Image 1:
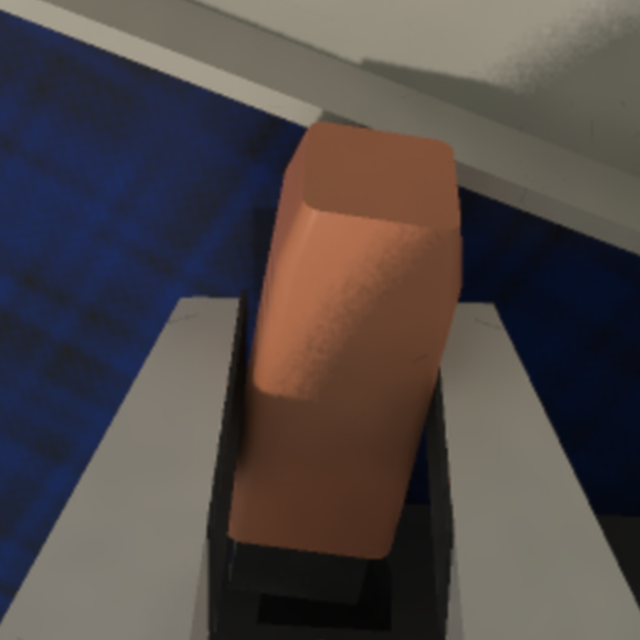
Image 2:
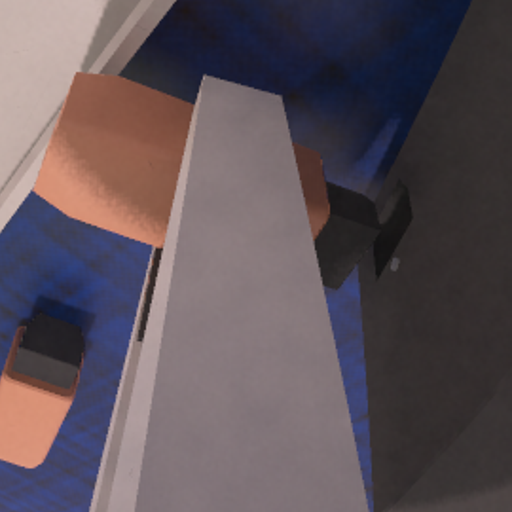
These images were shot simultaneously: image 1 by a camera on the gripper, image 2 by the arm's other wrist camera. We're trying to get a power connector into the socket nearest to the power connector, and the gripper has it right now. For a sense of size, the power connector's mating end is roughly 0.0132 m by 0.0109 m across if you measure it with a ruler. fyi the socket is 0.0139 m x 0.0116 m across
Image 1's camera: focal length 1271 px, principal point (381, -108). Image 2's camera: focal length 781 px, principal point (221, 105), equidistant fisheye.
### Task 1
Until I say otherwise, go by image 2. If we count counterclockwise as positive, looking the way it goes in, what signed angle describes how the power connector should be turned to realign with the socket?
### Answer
-3°
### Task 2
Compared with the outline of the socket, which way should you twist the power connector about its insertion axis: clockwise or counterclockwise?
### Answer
Twist it clockwise.
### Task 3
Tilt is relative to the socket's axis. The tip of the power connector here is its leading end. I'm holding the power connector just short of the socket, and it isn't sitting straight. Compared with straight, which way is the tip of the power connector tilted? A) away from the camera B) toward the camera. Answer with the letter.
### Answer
A
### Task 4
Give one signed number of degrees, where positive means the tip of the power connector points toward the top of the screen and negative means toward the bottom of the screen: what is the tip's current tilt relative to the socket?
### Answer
-5
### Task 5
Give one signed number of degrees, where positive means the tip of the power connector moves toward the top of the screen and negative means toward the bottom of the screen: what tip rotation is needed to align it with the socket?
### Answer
5
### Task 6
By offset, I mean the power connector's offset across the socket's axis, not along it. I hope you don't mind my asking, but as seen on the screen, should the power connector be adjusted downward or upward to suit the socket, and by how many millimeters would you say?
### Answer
Upward, 3 mm
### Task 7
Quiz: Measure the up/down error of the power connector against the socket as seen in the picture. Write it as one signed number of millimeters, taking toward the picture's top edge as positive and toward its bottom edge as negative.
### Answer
-3 mm
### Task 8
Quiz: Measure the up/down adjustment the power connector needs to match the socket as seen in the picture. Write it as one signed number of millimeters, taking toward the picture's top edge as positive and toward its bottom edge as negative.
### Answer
+3 mm
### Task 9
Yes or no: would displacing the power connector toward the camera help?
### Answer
Yes
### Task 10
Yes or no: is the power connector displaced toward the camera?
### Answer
No
